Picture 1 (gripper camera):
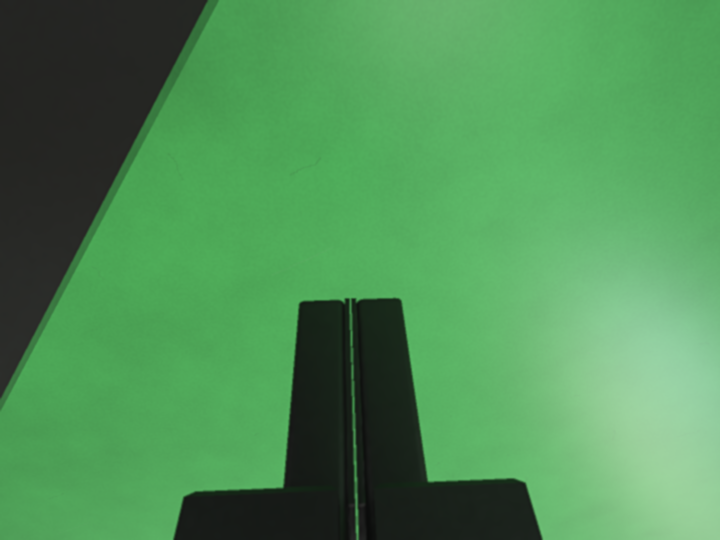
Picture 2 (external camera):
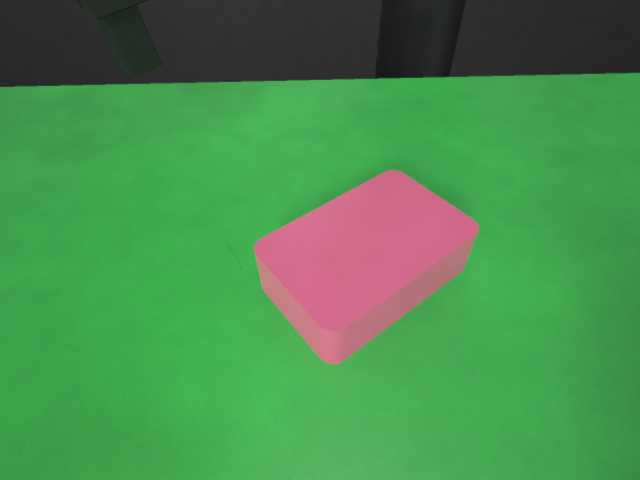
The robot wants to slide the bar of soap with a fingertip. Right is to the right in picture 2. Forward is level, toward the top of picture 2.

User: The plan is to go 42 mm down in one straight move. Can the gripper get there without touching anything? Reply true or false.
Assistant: false
